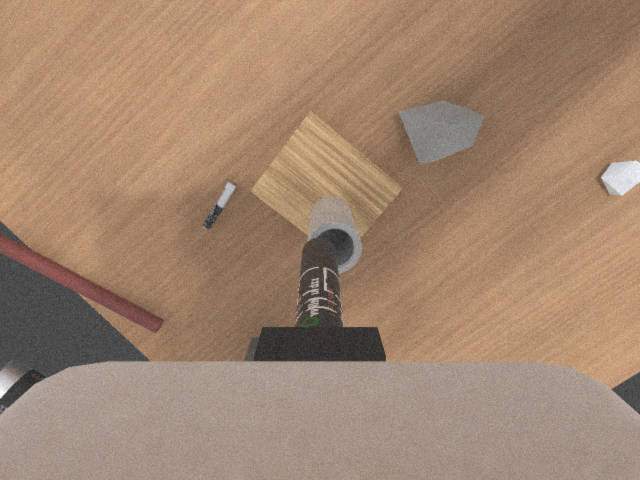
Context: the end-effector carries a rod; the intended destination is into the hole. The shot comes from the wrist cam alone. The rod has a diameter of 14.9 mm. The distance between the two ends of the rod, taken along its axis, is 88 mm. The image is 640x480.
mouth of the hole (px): [334, 248]
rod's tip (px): [319, 253]
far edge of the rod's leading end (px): [320, 268]
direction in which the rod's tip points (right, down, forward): [0.00, -0.38, 0.93]
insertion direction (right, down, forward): [0.01, -0.27, 0.96]
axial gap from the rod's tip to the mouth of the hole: 8.8 mm
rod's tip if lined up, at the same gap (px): [335, 254]
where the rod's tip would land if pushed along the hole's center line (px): [319, 247]
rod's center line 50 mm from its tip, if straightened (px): [318, 301]
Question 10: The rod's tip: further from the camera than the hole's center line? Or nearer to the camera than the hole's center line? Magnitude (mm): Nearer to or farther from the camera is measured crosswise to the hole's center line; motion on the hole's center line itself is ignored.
nearer, 0.5 mm
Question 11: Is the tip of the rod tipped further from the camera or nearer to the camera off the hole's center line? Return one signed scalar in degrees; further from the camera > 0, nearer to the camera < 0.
-7
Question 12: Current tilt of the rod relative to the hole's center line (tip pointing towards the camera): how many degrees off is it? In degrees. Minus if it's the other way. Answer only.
7
